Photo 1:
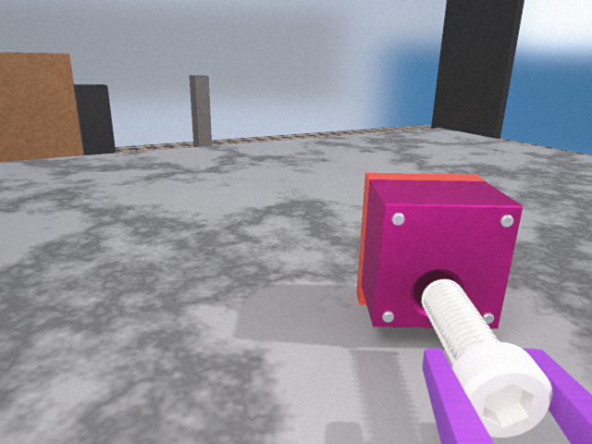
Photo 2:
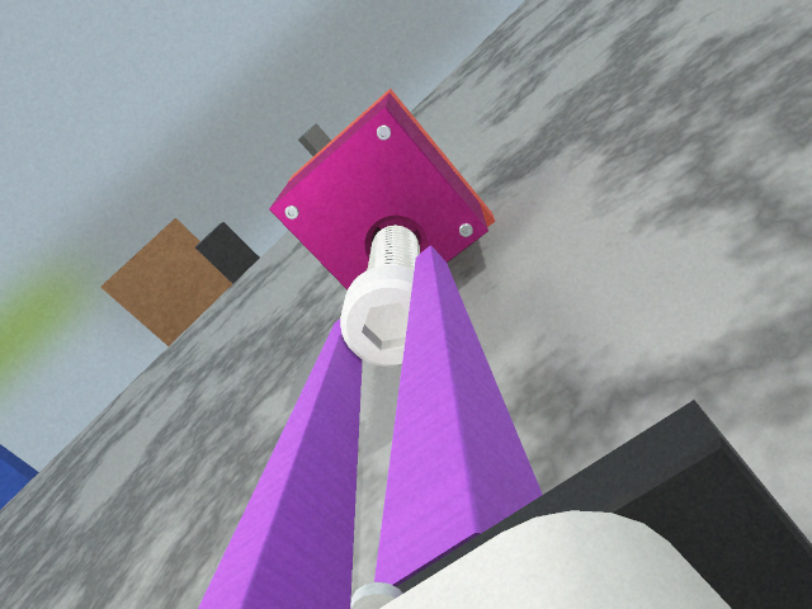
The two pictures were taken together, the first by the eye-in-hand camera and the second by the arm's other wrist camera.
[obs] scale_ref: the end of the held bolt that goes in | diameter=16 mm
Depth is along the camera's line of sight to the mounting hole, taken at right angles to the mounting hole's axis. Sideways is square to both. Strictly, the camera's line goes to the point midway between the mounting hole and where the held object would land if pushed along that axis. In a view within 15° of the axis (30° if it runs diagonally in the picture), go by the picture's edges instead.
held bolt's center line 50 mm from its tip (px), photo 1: (496, 387)
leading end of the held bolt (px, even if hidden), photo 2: (395, 247)
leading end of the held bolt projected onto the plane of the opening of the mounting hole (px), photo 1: (438, 291)
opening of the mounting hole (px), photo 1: (437, 293)
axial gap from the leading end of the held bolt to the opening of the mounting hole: 3.8 mm
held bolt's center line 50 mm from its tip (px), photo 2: (390, 314)
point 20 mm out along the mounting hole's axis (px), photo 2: (394, 268)
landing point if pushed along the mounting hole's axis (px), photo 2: (395, 243)
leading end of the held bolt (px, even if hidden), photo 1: (441, 296)
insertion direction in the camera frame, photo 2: [0.00, -0.41, 0.91]
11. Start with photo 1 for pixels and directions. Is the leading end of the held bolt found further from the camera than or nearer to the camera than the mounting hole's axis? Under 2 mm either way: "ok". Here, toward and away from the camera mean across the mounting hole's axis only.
ok
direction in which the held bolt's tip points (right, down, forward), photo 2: [0.00, -0.41, 0.91]
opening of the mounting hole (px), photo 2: (396, 245)
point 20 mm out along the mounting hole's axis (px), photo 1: (454, 322)
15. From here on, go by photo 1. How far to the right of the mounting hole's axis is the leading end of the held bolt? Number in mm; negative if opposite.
0.8
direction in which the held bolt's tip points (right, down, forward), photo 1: [0.00, -0.35, 0.94]
